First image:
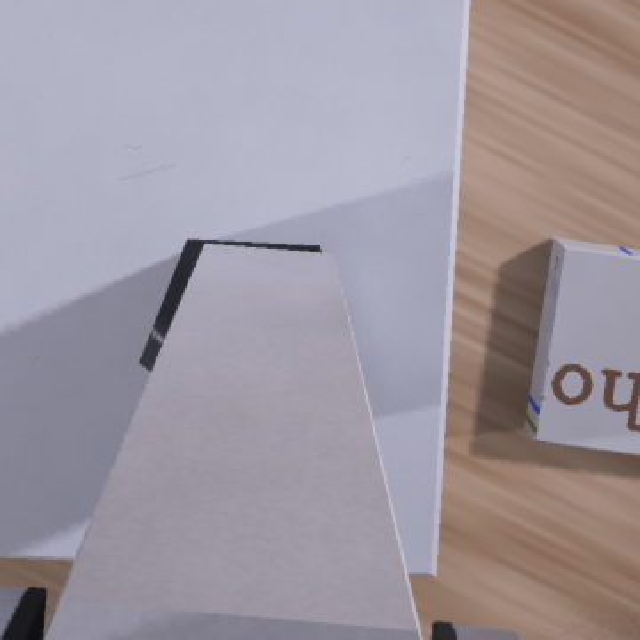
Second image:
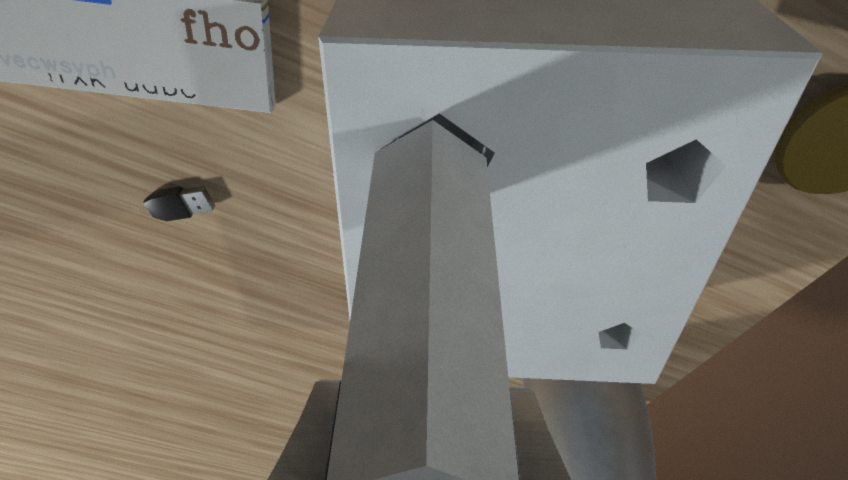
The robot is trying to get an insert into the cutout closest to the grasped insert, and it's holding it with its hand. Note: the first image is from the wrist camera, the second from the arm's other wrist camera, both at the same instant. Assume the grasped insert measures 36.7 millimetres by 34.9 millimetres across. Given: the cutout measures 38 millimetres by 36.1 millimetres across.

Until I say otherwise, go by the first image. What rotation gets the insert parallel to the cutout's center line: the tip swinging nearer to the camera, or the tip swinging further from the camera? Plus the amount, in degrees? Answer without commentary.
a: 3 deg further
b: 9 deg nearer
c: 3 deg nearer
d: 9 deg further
c
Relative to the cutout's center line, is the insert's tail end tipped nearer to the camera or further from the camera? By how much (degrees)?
3 deg nearer
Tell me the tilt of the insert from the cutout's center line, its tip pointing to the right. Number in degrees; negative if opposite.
+1
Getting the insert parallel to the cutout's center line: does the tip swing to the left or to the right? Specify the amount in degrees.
1 deg left
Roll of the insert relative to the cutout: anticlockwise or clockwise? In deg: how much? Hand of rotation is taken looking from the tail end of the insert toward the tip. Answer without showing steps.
2 deg clockwise
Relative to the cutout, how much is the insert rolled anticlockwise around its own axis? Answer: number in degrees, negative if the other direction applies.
-2
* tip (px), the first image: (262, 338)
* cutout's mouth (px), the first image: (248, 333)
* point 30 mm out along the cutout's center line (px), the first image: (243, 406)
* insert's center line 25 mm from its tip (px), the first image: (257, 390)
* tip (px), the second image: (429, 169)
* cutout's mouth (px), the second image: (437, 166)
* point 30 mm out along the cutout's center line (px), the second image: (434, 222)
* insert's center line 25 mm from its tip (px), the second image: (428, 219)
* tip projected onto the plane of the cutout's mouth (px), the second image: (429, 165)
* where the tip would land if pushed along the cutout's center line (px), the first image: (262, 334)
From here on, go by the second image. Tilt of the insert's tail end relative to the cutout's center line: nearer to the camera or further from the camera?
further
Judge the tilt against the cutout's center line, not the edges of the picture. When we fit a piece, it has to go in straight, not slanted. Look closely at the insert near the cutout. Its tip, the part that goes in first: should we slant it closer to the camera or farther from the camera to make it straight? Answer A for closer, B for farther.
B
